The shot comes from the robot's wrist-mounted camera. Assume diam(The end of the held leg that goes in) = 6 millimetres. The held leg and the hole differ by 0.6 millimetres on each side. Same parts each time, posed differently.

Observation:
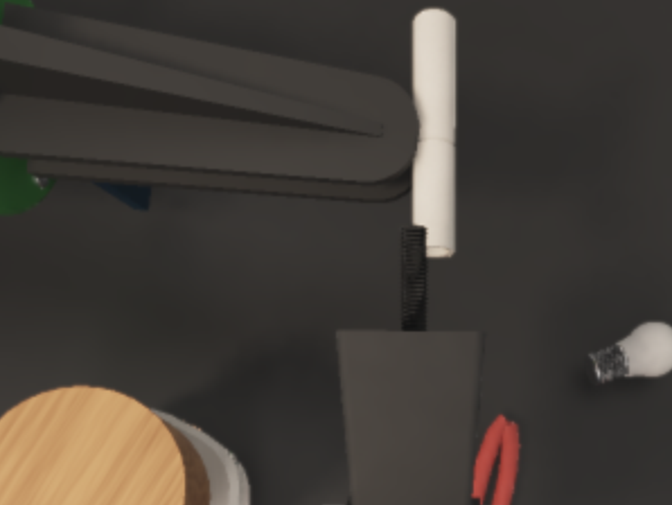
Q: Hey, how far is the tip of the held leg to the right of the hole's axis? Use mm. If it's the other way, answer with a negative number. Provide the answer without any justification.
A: -4.4
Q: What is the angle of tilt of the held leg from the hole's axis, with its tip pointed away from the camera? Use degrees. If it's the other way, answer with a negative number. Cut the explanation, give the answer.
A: -3
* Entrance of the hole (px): (433, 251)

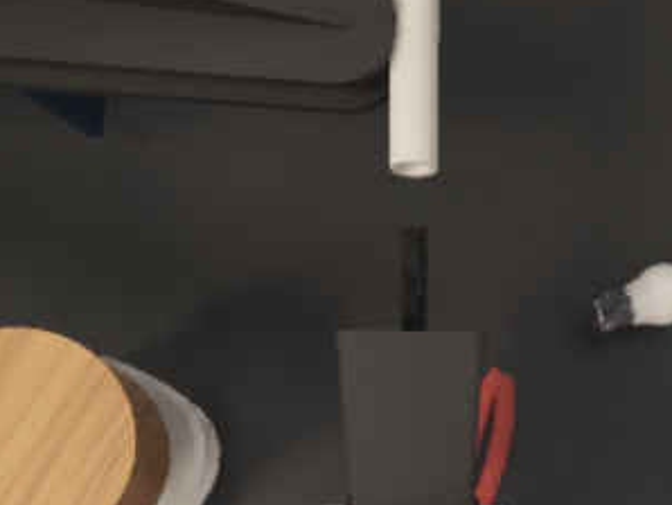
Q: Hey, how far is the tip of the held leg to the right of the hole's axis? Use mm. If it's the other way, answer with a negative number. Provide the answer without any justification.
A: 0.0
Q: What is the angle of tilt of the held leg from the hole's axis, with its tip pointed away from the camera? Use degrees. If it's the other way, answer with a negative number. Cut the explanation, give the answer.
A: 0
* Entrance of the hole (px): (414, 168)

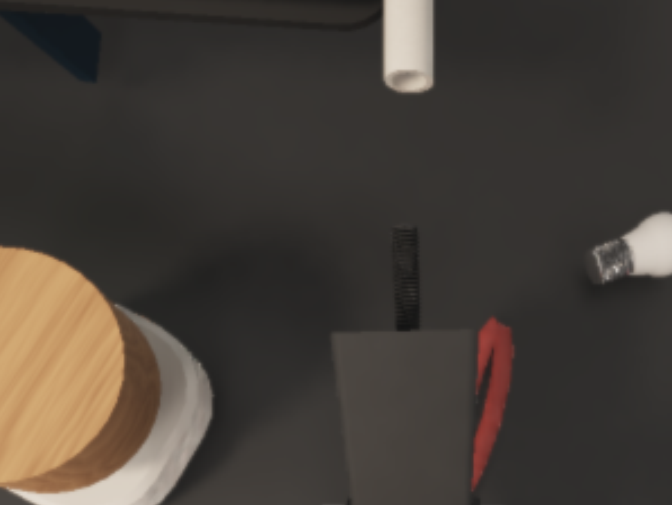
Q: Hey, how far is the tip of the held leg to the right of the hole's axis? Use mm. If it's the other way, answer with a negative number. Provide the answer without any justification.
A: -0.9
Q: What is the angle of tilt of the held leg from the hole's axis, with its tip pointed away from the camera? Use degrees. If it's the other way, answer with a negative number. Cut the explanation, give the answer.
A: -1
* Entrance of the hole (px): (408, 81)

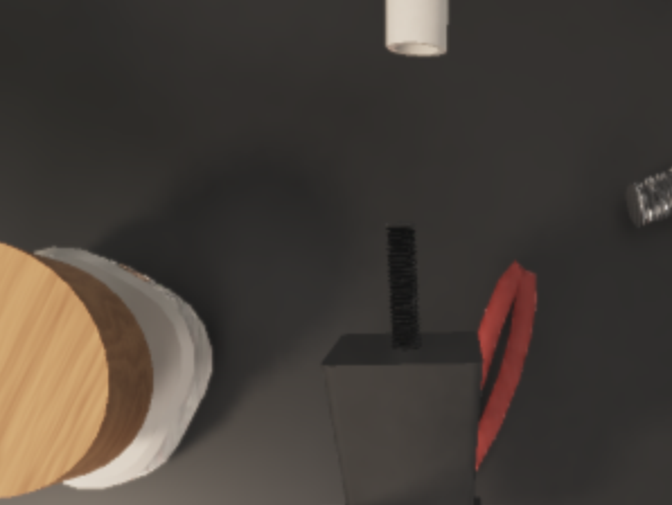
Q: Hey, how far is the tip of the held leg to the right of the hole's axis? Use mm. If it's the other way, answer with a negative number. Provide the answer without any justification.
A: -2.6
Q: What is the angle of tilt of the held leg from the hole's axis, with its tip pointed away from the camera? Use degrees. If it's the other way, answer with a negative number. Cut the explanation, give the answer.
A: -2
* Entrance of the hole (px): (416, 49)

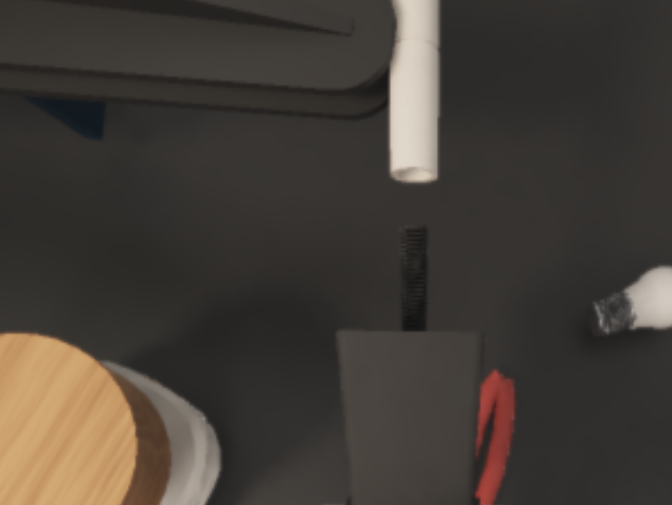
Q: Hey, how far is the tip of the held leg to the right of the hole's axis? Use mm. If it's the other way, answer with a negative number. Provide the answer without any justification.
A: 0.0
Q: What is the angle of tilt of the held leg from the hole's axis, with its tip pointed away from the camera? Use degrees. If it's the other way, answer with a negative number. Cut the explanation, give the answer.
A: 0
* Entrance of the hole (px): (414, 175)

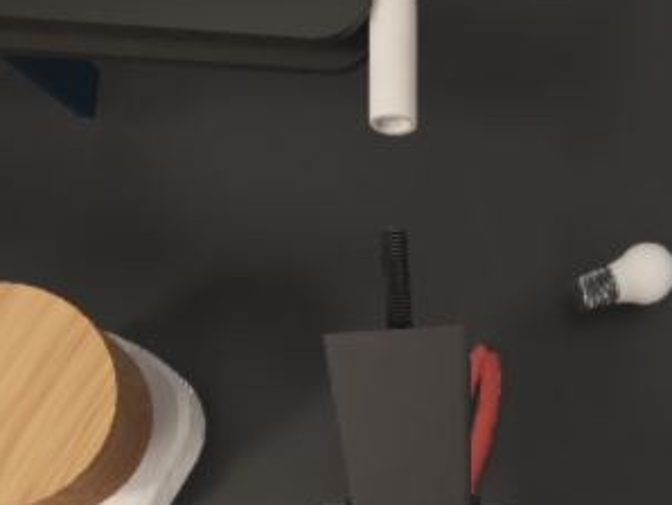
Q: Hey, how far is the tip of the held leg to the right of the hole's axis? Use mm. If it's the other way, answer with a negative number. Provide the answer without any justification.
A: -0.2
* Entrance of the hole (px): (393, 124)

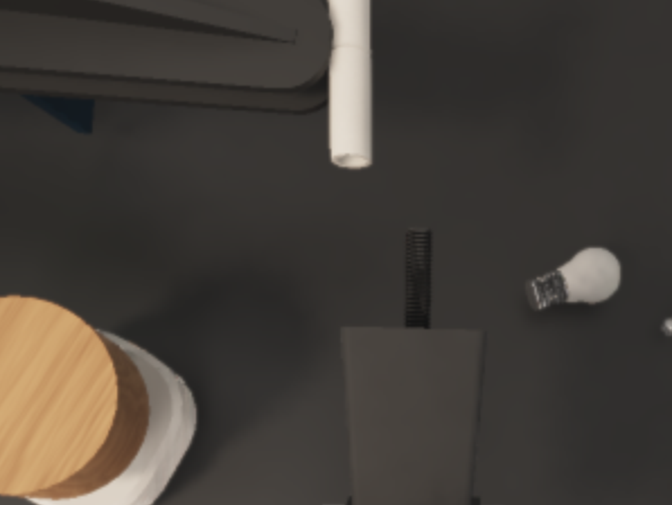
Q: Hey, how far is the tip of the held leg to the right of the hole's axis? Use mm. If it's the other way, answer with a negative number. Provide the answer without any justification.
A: 15.4
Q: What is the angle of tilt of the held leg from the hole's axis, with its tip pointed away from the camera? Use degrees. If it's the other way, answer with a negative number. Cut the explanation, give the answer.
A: 3
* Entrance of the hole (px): (351, 160)

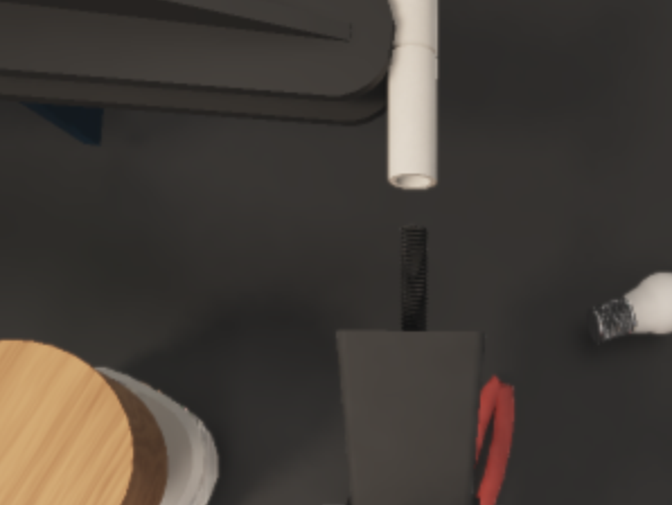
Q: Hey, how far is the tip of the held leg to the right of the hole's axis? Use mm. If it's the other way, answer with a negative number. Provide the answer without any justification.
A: 0.3
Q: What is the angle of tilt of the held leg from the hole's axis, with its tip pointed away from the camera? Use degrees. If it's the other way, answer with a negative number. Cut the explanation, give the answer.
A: 0
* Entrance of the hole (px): (412, 181)
